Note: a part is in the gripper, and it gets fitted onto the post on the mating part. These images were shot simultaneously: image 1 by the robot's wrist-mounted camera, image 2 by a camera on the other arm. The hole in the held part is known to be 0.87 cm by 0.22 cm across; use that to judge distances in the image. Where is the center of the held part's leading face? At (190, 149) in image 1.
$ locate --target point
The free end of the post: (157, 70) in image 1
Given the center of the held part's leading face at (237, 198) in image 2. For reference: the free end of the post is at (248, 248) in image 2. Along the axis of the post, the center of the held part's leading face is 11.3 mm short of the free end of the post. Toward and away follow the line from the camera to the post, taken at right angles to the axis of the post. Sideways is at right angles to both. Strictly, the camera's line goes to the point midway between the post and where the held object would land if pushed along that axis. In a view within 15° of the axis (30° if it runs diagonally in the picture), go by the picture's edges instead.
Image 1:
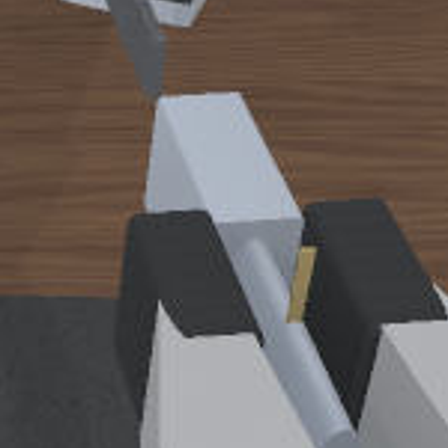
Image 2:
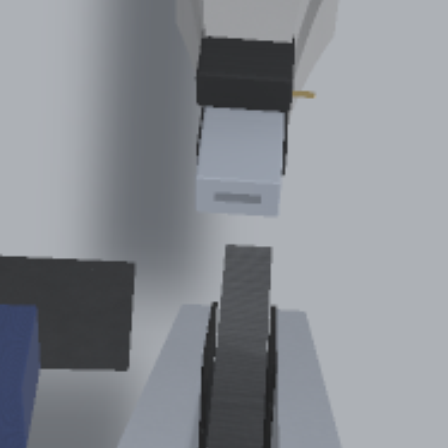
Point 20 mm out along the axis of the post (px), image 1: (206, 182)
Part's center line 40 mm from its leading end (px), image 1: (315, 429)
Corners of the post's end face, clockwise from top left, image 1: (153, 42), (167, 41), (160, 98), (146, 99)
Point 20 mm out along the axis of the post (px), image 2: (254, 171)
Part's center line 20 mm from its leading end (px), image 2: (243, 127)
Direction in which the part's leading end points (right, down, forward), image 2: [-0.02, 0.75, -0.66]
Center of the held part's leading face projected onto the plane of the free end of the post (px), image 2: (233, 243)
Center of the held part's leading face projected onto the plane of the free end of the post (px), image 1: (163, 88)
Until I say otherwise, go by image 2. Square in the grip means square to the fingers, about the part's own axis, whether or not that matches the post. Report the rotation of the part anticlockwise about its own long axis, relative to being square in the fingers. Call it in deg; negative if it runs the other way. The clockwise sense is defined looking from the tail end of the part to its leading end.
0
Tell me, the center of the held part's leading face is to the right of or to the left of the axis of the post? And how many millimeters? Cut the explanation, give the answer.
Left, 2.7 mm
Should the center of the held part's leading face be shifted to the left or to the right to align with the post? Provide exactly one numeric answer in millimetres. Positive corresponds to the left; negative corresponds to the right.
-2.7
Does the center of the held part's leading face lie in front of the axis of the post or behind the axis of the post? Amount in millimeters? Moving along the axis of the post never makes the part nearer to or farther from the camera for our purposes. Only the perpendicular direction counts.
In front, 1.0 mm
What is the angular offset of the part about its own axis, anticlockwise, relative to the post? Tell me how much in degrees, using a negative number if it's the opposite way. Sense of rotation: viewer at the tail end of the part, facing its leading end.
0
